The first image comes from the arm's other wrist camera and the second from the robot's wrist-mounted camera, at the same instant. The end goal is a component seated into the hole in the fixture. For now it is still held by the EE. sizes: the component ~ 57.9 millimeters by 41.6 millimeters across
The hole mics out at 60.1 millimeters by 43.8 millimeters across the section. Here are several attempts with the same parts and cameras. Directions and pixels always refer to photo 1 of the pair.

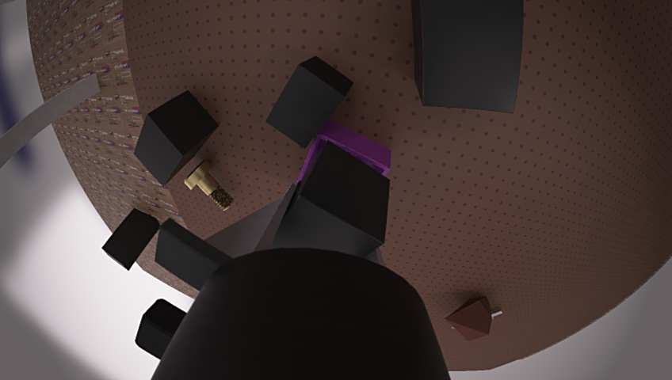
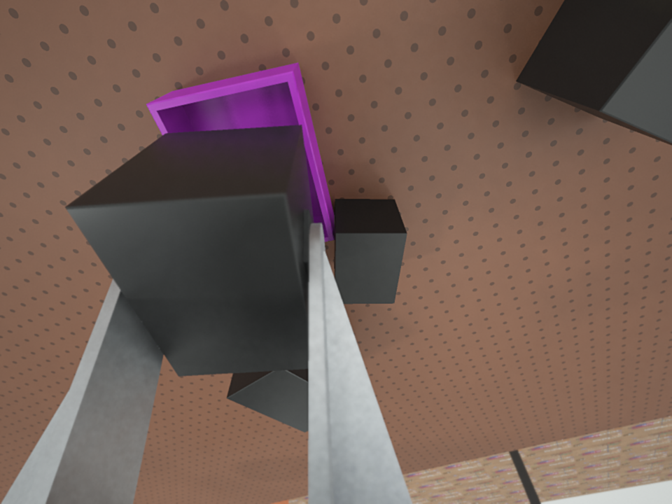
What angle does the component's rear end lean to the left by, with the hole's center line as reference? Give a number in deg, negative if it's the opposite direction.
0.0
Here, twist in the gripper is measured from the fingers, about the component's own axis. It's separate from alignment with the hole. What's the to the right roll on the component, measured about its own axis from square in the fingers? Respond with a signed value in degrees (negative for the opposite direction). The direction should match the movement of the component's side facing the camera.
0.0
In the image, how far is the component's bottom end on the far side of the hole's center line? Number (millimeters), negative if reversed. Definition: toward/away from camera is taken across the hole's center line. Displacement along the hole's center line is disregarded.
-6.4
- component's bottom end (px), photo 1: (334, 190)
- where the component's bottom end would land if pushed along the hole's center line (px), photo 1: (337, 180)

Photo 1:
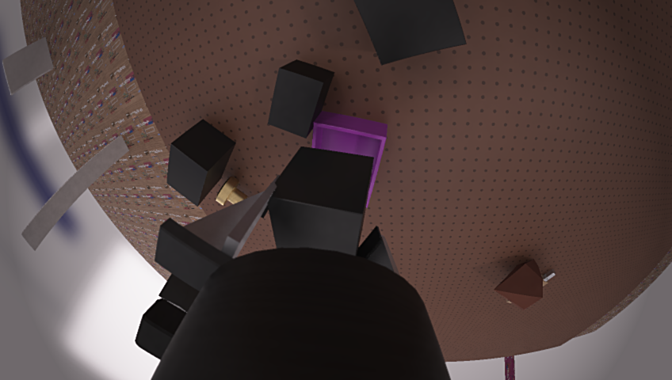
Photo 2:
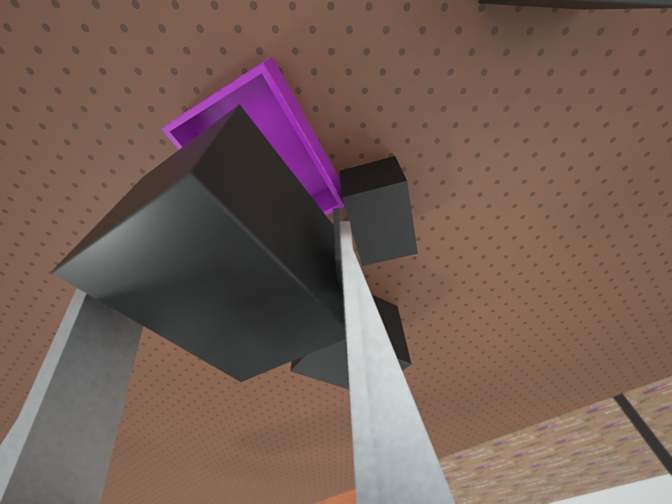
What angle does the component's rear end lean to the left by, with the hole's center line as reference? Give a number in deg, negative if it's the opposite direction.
0.9
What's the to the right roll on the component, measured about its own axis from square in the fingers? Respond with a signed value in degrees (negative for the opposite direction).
-28.5
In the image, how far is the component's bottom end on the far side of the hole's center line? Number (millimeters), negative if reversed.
-2.8
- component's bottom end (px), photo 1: (334, 191)
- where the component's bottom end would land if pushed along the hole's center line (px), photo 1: (343, 166)

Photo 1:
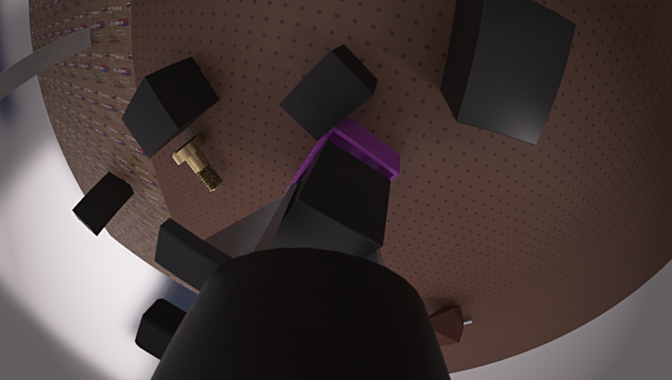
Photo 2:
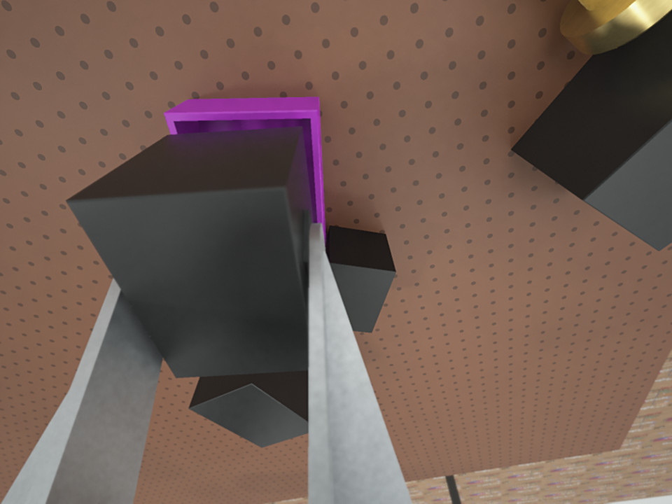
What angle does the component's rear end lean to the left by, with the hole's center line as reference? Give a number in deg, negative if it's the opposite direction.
0.4
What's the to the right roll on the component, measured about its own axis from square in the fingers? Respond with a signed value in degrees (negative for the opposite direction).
0.0
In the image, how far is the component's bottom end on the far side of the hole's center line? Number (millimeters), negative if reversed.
-0.4
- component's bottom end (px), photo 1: (334, 190)
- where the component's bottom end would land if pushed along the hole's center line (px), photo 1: (337, 183)
